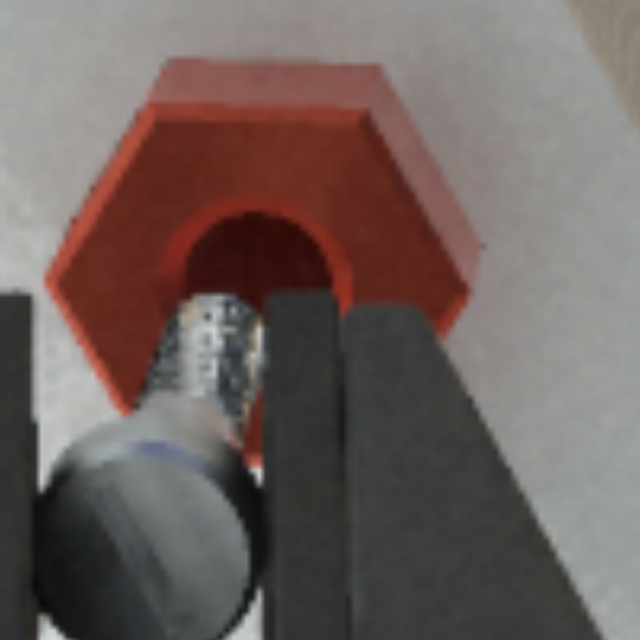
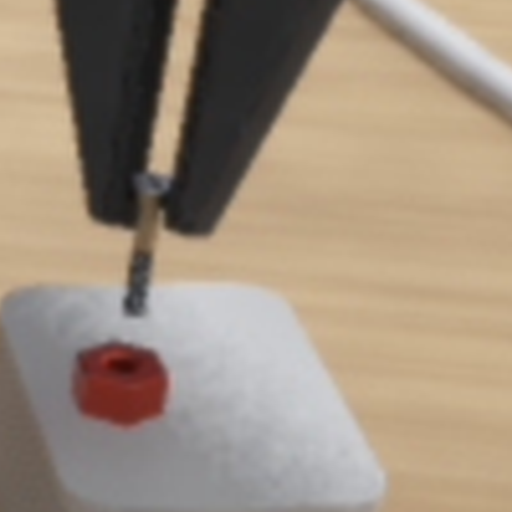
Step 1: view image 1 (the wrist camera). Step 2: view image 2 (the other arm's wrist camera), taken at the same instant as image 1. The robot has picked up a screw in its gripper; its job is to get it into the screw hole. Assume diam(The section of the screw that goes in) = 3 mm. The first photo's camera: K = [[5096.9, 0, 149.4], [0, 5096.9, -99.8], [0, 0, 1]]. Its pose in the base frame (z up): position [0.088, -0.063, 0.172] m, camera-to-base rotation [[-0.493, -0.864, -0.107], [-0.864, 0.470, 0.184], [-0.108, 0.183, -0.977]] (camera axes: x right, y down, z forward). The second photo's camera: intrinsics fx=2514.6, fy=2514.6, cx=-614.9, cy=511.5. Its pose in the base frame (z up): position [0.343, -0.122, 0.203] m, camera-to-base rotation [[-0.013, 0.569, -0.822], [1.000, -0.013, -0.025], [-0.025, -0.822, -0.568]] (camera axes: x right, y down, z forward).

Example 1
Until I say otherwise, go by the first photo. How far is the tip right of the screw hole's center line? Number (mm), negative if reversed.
-0.5

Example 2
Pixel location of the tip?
(215, 344)

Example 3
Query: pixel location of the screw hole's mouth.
(254, 291)

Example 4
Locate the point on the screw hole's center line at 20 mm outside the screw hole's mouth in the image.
(184, 498)

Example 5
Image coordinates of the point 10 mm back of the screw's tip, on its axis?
(178, 451)

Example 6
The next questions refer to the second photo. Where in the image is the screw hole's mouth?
(123, 362)

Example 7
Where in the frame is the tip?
(133, 312)

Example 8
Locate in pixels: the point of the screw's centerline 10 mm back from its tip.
(144, 243)

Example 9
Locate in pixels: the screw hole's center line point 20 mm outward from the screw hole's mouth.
(145, 225)

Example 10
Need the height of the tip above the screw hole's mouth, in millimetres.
7.8

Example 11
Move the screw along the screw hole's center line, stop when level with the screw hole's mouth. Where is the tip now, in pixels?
(124, 364)

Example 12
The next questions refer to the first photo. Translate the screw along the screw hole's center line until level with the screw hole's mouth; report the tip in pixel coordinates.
(241, 272)

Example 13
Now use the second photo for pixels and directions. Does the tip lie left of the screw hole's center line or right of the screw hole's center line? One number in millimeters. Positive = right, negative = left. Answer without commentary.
0.3
